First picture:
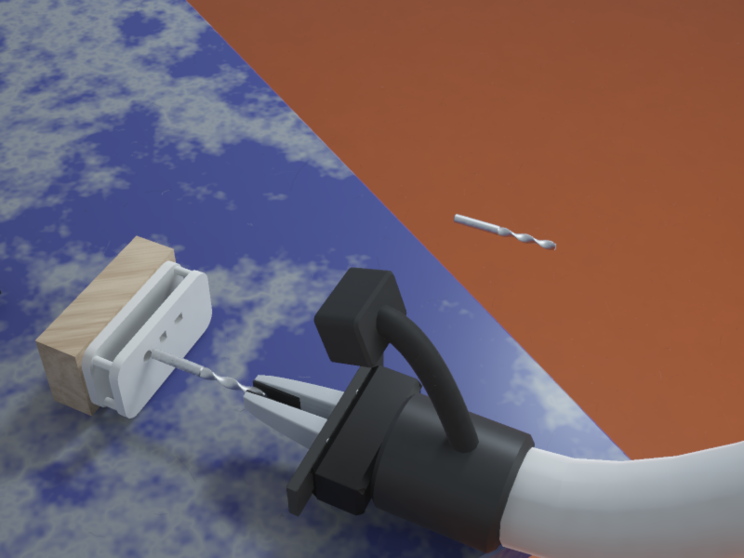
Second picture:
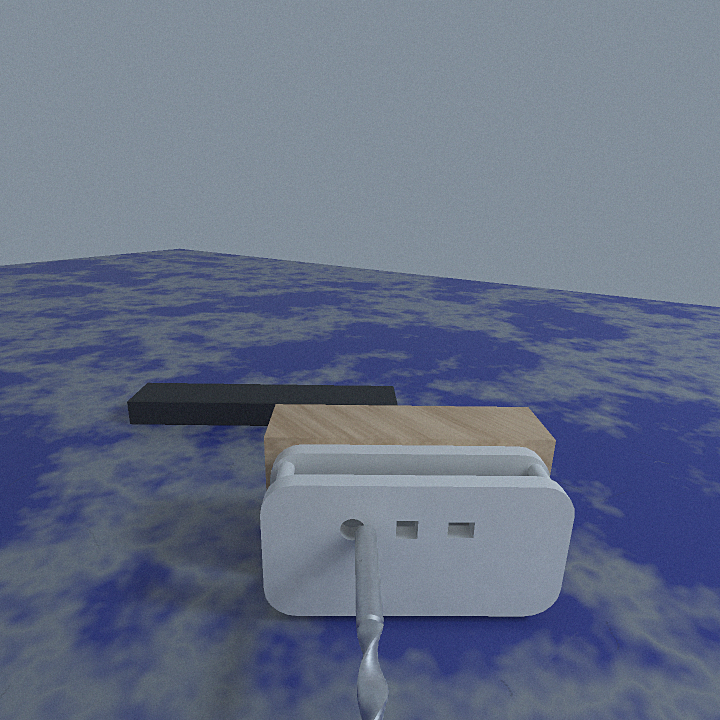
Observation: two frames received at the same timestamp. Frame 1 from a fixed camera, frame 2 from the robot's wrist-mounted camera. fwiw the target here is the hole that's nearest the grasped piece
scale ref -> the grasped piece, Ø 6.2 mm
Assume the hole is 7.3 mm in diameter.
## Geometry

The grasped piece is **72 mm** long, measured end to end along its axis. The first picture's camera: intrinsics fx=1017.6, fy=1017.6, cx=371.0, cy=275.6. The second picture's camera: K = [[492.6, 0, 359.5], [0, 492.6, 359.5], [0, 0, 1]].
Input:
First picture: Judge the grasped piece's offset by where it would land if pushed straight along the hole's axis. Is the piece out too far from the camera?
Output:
Yes

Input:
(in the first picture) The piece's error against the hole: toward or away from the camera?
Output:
Away

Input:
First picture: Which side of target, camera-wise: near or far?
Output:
Far.

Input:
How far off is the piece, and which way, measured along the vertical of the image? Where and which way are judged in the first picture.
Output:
3.0 mm toward the top

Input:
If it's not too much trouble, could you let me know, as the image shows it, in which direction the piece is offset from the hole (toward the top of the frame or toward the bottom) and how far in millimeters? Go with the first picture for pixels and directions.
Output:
Toward the top of the frame, 3.0 mm
